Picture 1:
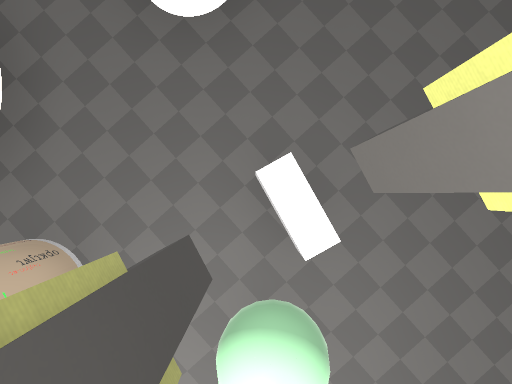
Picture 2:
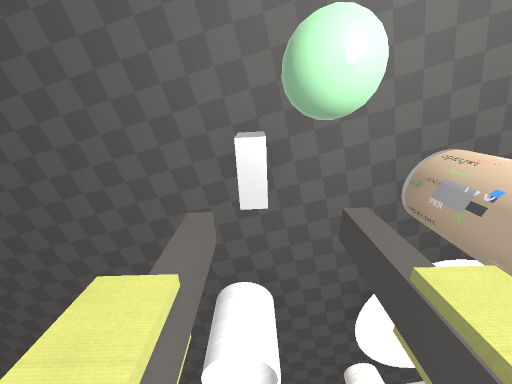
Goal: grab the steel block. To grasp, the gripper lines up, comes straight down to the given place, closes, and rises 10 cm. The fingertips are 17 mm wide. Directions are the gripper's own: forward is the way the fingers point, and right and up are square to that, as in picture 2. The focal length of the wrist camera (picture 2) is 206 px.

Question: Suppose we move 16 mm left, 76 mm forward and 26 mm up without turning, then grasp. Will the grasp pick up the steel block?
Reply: Yes

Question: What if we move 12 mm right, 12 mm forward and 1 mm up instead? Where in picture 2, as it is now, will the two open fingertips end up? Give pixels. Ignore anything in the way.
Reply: [240, 212] and [353, 209]

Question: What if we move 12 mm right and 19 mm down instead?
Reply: [241, 255] and [357, 252]

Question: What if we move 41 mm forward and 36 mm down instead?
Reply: [229, 238] and [313, 235]

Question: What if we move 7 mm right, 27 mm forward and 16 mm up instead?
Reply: [231, 179] and [336, 176]

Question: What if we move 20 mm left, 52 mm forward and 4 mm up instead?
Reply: [199, 183] and [285, 181]

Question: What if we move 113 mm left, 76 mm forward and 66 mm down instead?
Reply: [119, 246] and [184, 245]

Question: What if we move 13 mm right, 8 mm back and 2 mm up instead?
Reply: [240, 231] and [375, 227]

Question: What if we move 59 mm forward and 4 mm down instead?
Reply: [229, 190] and [309, 188]
